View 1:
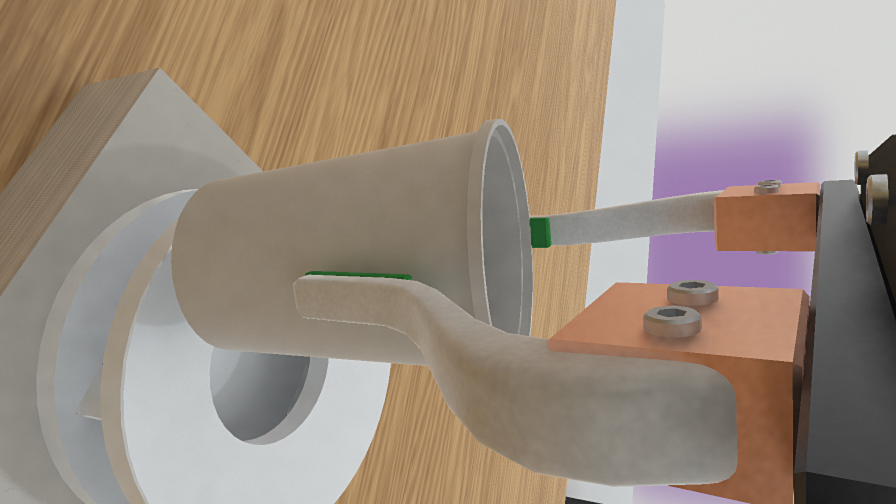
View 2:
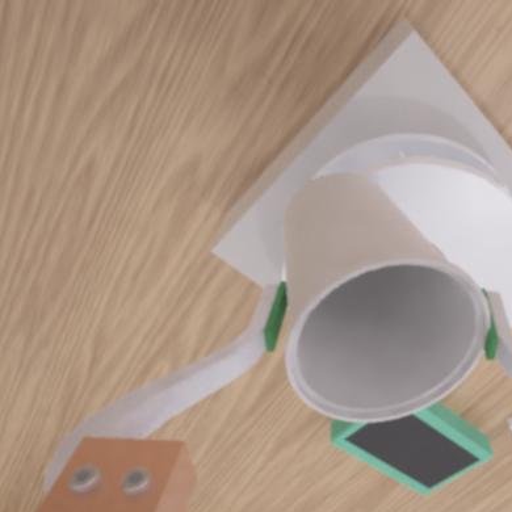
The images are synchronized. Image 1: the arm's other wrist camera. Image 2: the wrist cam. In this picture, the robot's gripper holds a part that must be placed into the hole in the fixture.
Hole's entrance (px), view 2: (395, 283)
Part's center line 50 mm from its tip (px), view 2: (382, 327)
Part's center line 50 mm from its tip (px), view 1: (469, 251)
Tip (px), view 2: (339, 227)
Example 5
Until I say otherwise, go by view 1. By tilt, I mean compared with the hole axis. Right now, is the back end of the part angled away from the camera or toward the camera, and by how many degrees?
Away from the camera, 10 degrees
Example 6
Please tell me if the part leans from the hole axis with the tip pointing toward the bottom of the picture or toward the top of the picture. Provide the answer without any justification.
Down
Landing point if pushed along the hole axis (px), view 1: (189, 263)
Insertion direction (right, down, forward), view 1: [-0.88, 0.00, 0.47]
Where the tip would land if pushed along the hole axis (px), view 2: (339, 207)
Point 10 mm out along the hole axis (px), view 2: (397, 299)
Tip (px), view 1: (234, 264)
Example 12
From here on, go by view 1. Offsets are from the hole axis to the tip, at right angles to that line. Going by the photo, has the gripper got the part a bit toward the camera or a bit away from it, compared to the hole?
A bit toward the camera, 29 mm.
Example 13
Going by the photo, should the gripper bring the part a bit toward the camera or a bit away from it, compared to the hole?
A bit away from the camera, 29 mm.
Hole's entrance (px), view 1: (276, 361)
